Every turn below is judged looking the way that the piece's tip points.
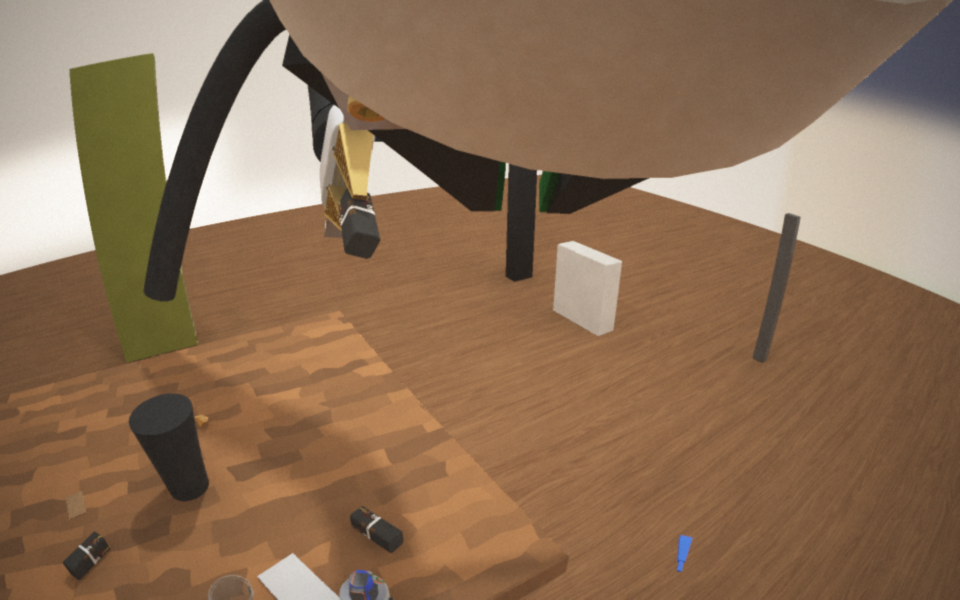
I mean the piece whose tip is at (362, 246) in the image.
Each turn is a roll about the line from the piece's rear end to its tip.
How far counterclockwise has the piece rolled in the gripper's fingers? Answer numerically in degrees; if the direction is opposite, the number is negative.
14
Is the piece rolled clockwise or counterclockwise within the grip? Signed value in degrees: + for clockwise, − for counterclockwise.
-14
